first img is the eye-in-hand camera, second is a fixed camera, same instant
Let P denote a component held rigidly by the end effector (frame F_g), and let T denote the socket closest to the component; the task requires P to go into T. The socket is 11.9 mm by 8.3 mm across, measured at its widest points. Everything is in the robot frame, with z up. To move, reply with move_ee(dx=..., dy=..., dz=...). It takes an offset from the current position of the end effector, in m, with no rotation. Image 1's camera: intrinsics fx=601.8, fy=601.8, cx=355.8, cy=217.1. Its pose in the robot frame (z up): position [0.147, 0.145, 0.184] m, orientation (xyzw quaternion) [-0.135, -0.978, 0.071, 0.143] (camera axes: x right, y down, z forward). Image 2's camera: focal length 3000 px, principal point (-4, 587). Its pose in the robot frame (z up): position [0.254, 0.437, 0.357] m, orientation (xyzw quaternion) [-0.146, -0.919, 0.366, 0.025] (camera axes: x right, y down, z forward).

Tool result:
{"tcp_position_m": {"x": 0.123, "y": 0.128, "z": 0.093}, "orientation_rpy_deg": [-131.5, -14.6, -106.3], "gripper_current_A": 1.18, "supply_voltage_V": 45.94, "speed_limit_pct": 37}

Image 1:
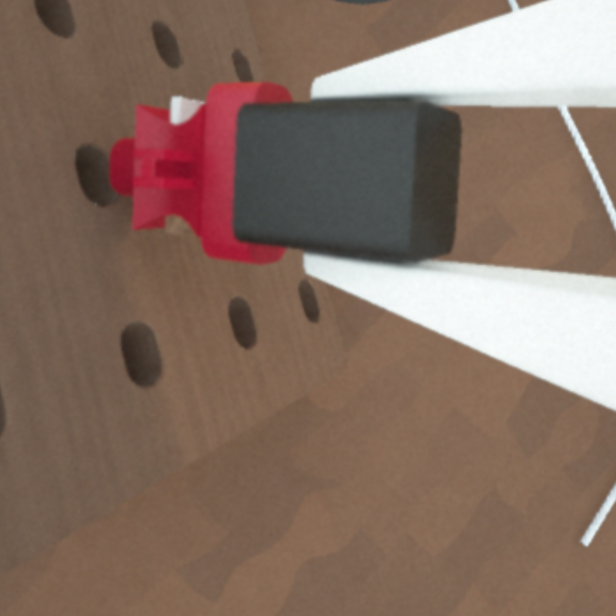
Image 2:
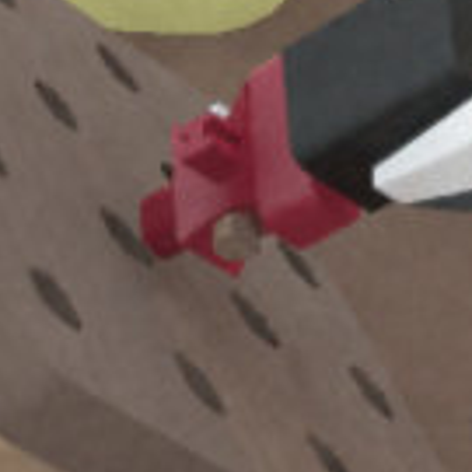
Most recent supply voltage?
45.94 V

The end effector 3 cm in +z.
move_ee(dx=0.000, dy=0.000, dz=0.030)

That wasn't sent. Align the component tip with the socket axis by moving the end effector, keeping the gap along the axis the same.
move_ee(dx=0.002, dy=0.001, dz=0.003)
